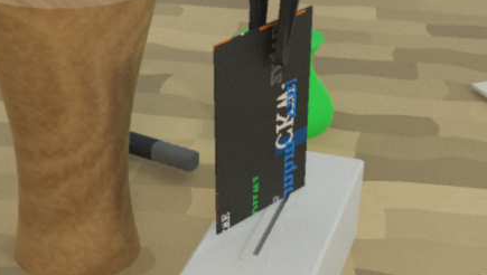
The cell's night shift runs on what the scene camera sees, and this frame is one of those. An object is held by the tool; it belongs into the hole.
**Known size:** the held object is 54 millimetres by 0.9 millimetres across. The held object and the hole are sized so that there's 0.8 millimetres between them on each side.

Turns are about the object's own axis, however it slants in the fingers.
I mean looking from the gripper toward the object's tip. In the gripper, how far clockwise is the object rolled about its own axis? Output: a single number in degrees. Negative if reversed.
+29
